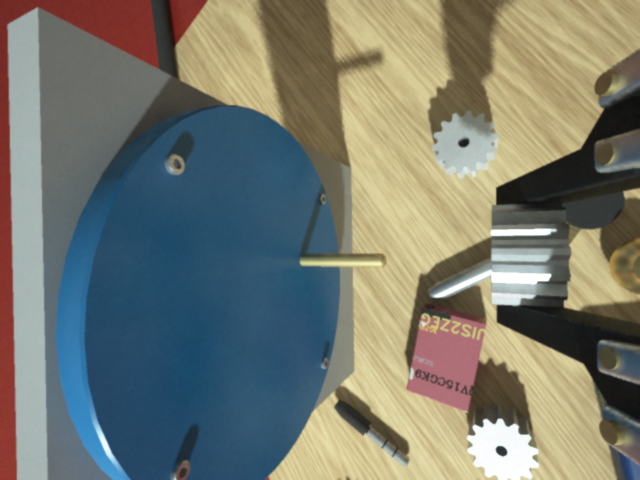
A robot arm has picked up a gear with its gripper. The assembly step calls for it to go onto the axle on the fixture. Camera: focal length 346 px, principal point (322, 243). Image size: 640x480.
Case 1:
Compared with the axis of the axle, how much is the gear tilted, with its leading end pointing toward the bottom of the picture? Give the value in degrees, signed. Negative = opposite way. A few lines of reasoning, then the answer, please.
Leading end at (491, 254)
10 mm back along its center line: (525, 254)
If it were straight, that would be at (525, 254)
The difference has a component of 0.2 px toward the bottom of the picture
At about 3.09 px/mm, that's 0.2 / 3.09 = 0.1 mm
Its back end leans asin(0.1 / 10) = 1° that way, so its leading end points toward the top of the picture
Final answer: -1
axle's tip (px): (385, 260)
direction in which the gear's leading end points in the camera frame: [-0.90, 0.00, 0.44]
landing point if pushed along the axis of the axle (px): (384, 254)
